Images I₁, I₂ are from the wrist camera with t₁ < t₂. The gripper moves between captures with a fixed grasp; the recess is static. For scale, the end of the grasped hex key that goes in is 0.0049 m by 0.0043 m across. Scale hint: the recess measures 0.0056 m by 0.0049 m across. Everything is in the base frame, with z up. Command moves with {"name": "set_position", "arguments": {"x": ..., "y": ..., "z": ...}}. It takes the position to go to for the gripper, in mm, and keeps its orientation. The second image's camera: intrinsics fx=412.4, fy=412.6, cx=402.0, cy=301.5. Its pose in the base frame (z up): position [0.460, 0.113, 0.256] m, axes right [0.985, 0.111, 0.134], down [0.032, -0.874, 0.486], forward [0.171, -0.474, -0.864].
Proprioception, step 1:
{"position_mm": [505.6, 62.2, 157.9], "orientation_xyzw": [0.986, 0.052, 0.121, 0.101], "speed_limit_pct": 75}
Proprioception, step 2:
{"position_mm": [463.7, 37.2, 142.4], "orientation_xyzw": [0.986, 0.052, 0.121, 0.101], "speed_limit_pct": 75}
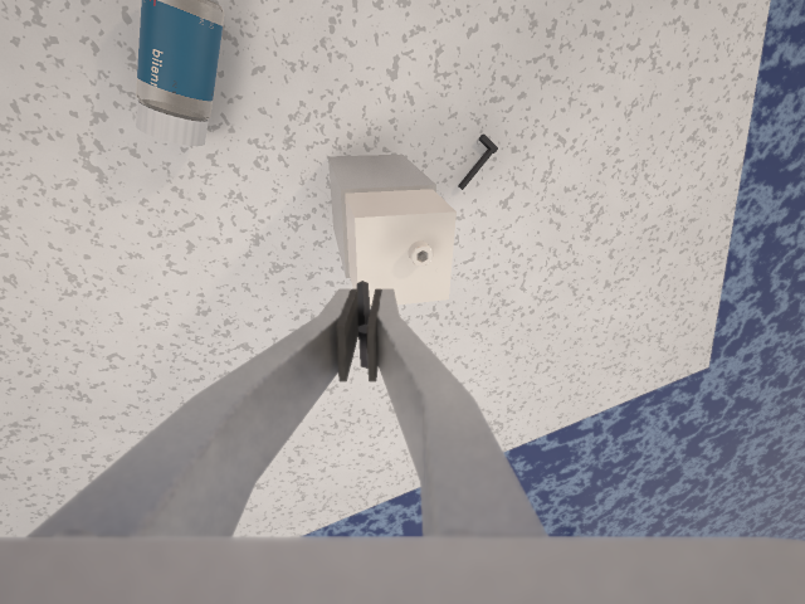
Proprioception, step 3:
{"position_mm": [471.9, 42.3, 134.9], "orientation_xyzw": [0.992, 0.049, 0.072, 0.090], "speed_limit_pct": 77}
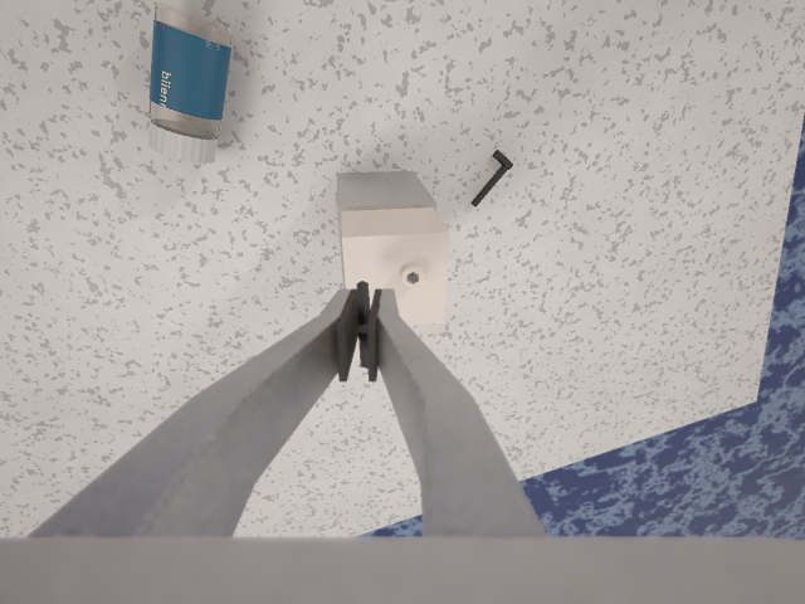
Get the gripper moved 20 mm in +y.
{"name": "set_position", "arguments": {"x": 471.9, "y": 62.3, "z": 134.9}}

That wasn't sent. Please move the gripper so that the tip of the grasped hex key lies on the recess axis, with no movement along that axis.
{"name": "set_position", "arguments": {"x": 492.3, "y": 42.6, "z": 134.9}}
